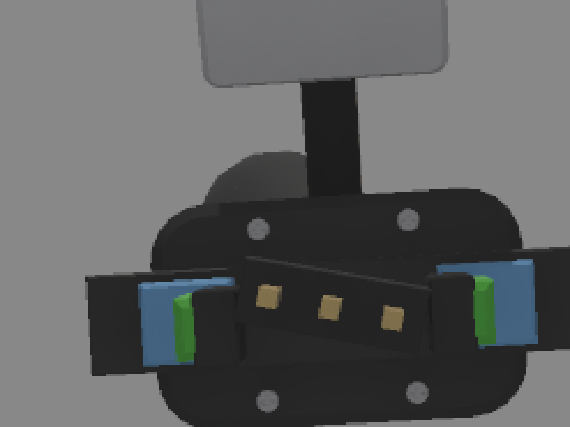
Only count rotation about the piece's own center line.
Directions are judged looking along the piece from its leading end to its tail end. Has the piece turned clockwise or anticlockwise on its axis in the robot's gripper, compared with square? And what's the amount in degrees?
13.4 degrees clockwise
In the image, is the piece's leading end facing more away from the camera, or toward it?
toward
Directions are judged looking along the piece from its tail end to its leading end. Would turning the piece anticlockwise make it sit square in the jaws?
no
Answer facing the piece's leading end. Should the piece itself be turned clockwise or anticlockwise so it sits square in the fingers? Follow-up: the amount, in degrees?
13.4 degrees anticlockwise
